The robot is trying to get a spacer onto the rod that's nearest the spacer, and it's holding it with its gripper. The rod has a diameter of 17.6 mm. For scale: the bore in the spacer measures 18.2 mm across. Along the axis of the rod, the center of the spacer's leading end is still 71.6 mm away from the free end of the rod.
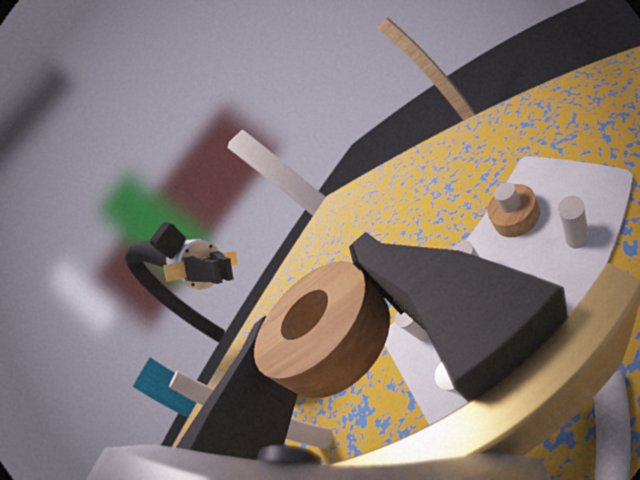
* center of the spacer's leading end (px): (332, 338)
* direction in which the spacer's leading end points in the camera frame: [0.62, 0.70, 0.35]
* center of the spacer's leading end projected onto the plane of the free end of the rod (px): (437, 390)
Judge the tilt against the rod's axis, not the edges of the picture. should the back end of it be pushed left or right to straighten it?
left
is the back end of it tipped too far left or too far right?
right
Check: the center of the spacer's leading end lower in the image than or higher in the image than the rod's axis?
lower
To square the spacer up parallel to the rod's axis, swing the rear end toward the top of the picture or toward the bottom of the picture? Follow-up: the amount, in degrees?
1° down
